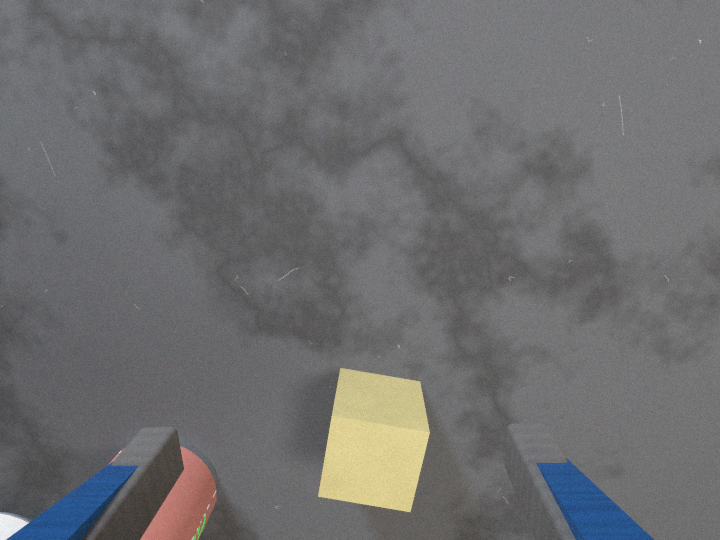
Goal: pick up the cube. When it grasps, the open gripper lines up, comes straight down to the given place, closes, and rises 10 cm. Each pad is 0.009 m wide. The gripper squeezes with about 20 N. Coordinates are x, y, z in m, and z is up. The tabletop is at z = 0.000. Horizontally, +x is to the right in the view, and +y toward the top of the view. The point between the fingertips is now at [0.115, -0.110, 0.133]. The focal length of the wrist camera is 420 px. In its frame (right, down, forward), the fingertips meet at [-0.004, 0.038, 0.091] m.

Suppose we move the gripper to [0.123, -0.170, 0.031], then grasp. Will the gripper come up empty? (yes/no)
no

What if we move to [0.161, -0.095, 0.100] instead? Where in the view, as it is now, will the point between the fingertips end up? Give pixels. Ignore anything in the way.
[517, 329]

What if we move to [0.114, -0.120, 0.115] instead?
[345, 436]
